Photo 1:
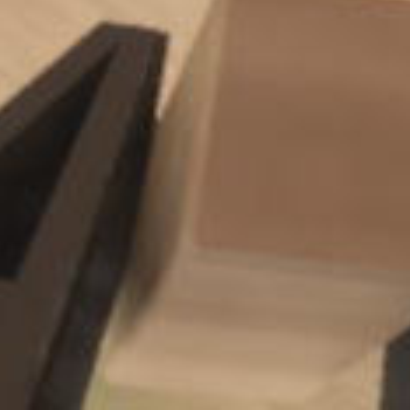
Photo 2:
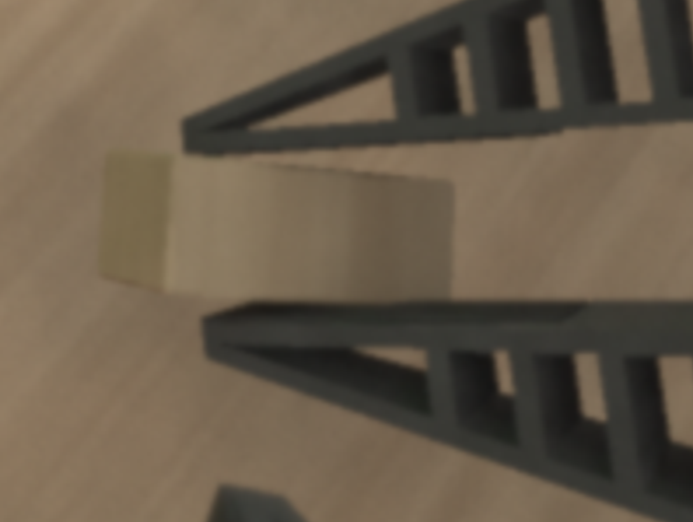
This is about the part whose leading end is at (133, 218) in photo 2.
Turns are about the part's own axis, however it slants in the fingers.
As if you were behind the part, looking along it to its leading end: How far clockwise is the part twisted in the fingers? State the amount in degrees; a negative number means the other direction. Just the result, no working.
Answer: -5
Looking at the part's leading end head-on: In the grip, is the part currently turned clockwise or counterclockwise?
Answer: Clockwise
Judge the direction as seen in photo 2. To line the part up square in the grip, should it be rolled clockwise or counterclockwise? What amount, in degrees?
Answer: Counterclockwise, 5 deg
